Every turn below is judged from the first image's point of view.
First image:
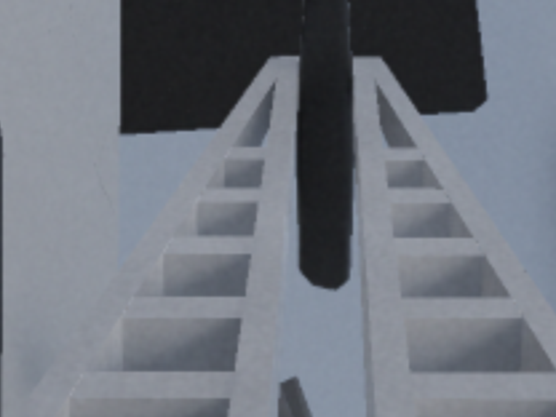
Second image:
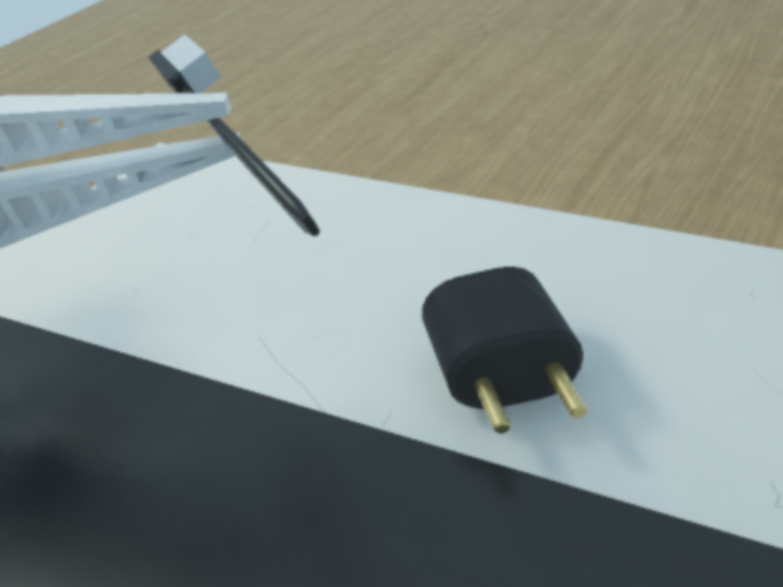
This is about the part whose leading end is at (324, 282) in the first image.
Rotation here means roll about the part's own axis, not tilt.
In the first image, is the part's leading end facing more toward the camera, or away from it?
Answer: Away
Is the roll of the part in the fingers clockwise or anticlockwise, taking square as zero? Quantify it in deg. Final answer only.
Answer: Clockwise, 14 degrees
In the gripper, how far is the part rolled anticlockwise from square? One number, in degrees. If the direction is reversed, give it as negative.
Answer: -14
